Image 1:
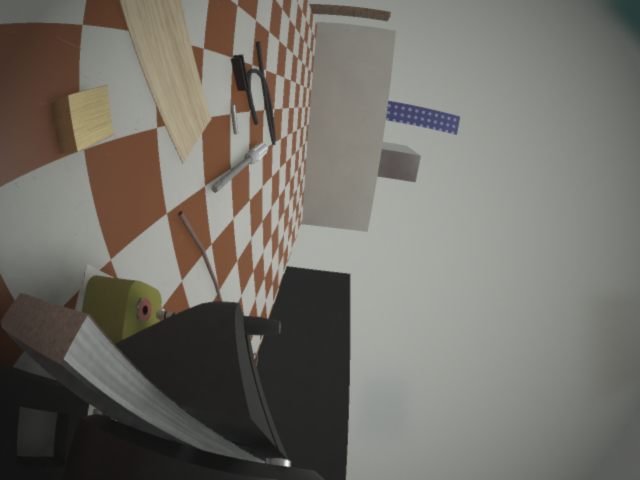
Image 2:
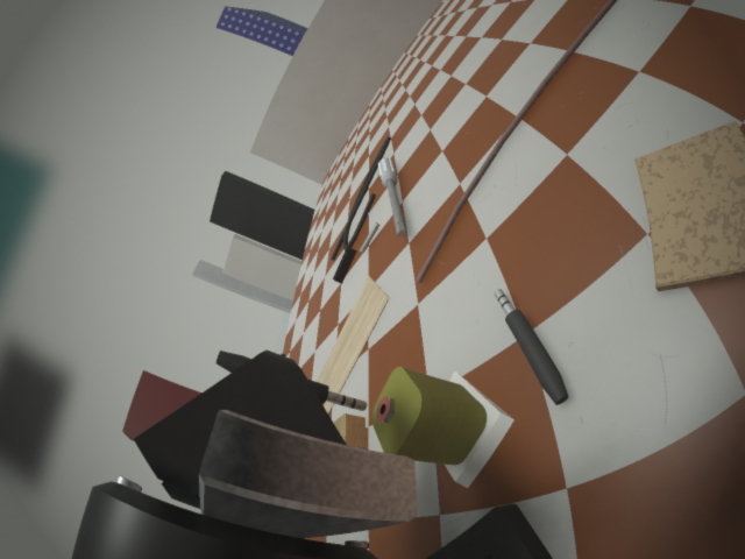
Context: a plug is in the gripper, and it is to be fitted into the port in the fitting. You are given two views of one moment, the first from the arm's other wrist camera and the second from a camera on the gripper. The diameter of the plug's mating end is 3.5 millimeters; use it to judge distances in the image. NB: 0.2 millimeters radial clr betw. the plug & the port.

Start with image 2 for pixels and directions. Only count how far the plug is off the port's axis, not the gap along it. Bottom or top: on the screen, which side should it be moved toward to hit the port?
top

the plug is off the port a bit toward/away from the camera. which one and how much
toward, 0.7 mm

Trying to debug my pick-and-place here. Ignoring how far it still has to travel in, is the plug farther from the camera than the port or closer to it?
Closer

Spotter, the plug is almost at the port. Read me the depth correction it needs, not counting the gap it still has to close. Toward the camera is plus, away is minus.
-0.7 mm
